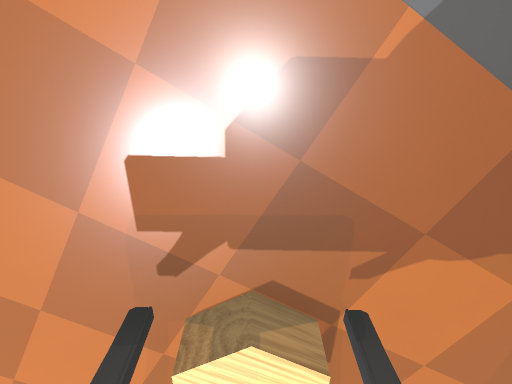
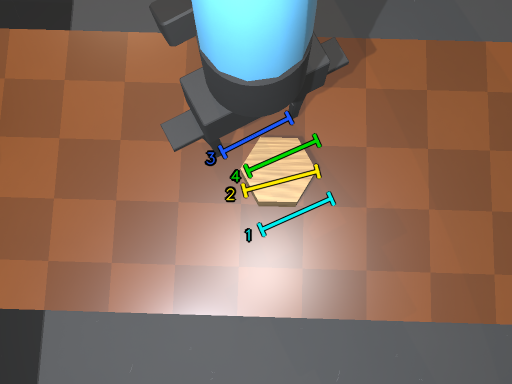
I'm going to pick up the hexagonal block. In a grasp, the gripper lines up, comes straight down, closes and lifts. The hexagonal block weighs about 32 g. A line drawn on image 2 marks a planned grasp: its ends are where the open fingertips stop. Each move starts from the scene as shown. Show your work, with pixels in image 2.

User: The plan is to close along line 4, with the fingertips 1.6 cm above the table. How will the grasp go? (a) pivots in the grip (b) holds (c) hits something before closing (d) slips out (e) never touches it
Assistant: Open fingertips: [247, 171] and [316, 140]
Way in: a finger hits the hexagonal block at [246, 166].
Answer: c

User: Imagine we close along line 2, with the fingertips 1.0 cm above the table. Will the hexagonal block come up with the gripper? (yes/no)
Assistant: Open fingertips: [244, 190] and [317, 171]
Way in: clear.
The fingers overlap it by 1.3 cm from their tips.
Width at the pads: 5.3 cm
Once gripped, the pads press on it about 5° from head-on.
Weight: about 32 g
Center of mass: [277, 172], 0.8 cm horizontally from the middle of where it's gripped
The pads can hold that.
Answer: yes
